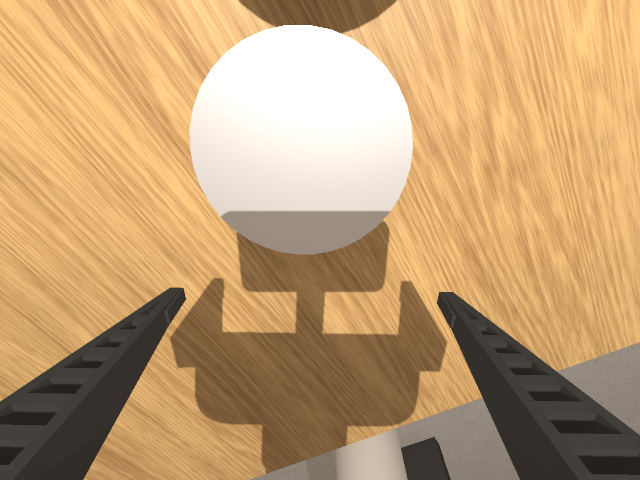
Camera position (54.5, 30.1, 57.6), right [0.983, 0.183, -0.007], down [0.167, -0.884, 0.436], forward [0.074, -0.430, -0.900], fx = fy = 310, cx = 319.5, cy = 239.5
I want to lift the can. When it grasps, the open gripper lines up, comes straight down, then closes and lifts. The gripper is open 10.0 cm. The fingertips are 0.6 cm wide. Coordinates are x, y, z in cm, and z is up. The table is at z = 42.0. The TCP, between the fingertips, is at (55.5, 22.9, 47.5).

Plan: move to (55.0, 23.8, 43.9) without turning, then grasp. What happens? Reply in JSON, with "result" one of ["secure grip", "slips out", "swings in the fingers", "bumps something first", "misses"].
{"result": "slips out"}

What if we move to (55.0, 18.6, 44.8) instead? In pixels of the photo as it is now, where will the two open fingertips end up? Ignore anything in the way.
(197, 326) and (384, 329)

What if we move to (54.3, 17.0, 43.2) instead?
(195, 327) and (361, 329)
